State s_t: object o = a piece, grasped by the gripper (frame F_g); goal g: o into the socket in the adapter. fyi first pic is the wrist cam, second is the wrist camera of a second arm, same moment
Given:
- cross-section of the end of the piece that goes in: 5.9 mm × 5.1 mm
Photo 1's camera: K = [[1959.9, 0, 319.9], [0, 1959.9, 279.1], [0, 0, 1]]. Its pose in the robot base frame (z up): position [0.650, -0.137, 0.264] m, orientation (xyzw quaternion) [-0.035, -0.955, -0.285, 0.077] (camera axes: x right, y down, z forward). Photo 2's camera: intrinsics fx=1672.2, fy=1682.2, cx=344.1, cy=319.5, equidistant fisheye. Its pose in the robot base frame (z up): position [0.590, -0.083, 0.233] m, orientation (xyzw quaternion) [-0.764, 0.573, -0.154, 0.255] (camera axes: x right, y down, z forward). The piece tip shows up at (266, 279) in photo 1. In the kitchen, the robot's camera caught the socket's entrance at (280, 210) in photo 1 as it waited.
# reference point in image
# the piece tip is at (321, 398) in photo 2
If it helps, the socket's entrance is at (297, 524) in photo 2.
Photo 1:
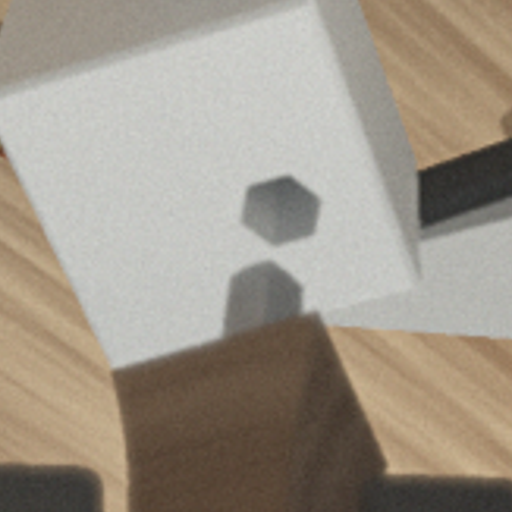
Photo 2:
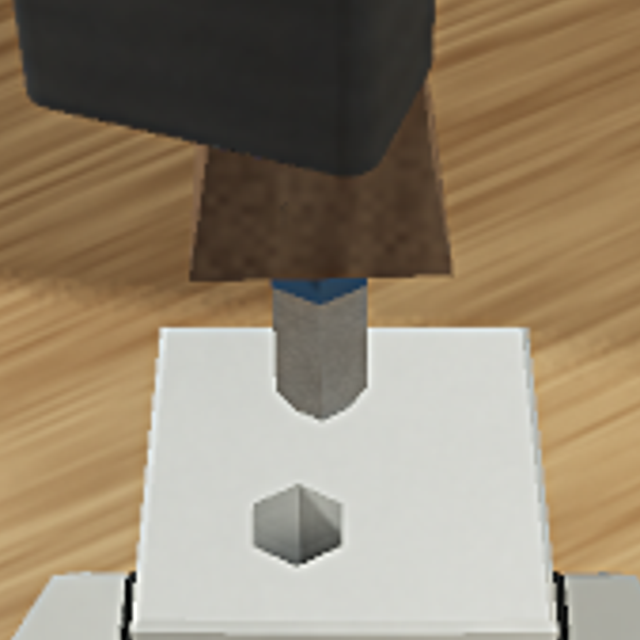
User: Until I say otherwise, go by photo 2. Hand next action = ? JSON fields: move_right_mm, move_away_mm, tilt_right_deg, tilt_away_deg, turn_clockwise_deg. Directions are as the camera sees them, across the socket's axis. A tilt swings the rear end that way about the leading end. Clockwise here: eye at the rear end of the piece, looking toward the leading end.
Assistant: {"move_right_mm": -1.6, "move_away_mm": 0.0, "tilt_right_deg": 0, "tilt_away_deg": -1, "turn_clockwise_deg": 2}

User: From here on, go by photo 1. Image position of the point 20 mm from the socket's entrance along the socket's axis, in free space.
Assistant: (269, 367)

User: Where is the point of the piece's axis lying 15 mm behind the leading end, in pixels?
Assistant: (252, 410)

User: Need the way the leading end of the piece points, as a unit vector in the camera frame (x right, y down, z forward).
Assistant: [0.03, -0.55, 0.83]

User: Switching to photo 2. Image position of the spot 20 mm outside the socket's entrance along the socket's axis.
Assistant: (289, 295)

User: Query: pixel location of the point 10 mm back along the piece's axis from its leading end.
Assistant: (319, 270)

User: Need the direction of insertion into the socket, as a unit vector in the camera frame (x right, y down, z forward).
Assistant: [0.00, 0.71, 0.71]

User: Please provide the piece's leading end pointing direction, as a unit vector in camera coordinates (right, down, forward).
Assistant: [0.00, 0.72, 0.70]

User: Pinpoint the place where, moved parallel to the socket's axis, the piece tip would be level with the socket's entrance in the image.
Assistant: (323, 524)

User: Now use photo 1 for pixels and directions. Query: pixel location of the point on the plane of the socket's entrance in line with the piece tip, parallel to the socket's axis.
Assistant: (273, 193)

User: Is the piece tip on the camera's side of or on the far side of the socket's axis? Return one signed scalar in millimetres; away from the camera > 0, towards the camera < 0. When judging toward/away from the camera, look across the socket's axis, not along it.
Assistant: -1
